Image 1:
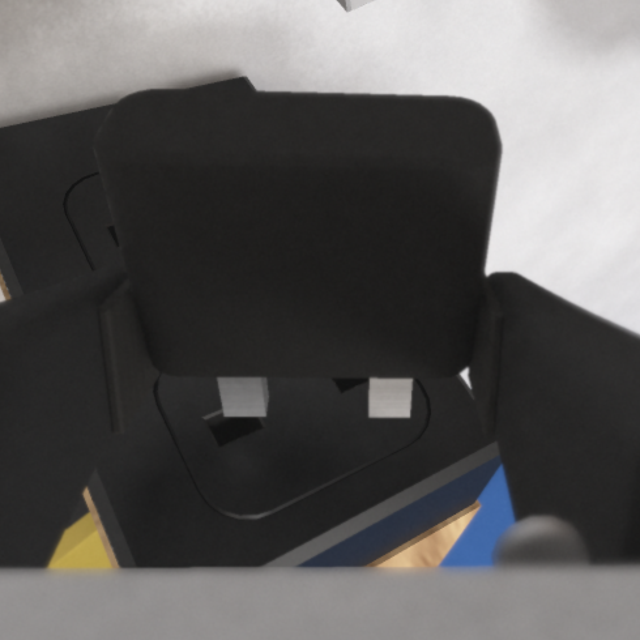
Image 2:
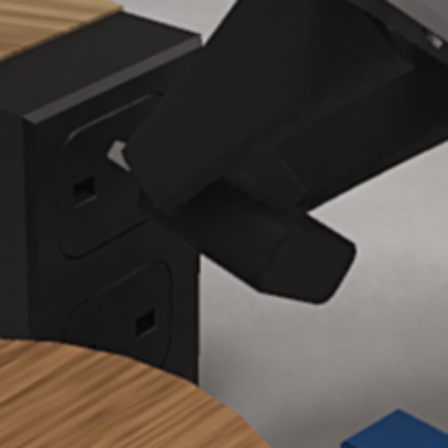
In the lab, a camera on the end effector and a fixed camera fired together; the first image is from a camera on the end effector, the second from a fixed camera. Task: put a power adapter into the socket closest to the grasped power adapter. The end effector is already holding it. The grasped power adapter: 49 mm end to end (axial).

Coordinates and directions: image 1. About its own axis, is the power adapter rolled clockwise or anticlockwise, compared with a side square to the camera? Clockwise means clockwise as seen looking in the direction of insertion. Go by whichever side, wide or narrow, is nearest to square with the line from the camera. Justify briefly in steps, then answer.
Across its tip, its midline runs from (226, 408) to (409, 409)
Square to the camera, that would run from (225, 415) to (408, 402)
So it's rolled about 6° clockwise
Answer: Clockwise

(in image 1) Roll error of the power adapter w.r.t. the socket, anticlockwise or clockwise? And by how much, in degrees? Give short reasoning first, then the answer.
Across its tip, its midline runs from (226, 408) to (409, 409)
Matched to the socket, that would run from (233, 447) to (394, 374)
So it's rolled about 32° clockwise
Answer: 32 degrees clockwise

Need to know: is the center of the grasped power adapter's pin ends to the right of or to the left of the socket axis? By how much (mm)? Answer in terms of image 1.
3.9 mm right

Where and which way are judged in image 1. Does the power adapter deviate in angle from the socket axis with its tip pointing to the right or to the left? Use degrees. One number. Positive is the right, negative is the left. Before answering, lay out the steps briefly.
Tip at (318, 409)
30 mm back along its center line: (310, 256)
If it were straight, that would be at (341, 293)
The difference has a component of 37.2 px to the left
At about 7.96 px/mm, that's 37.2 / 7.96 = 4.7 mm
Its tail end leans asin(4.7 / 30) = 9° that way, so its tip points to the right
Answer: 9

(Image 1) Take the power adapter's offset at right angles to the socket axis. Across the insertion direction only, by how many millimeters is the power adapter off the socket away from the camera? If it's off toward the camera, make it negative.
-5.4 mm

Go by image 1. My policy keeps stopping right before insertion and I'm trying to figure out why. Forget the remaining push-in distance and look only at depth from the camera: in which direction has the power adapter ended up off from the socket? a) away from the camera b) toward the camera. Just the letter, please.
b

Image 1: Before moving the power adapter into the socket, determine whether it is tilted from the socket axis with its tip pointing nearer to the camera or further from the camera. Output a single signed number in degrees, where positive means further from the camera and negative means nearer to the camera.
-11

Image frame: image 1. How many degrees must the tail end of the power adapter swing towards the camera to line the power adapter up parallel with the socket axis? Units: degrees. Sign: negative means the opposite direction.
11
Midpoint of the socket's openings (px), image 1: (296, 395)
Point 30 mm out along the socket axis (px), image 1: (311, 285)
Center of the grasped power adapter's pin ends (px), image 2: (138, 156)
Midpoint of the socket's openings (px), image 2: (116, 175)
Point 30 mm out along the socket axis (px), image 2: (219, 213)
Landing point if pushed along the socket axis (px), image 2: (116, 148)
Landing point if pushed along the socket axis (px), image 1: (314, 428)
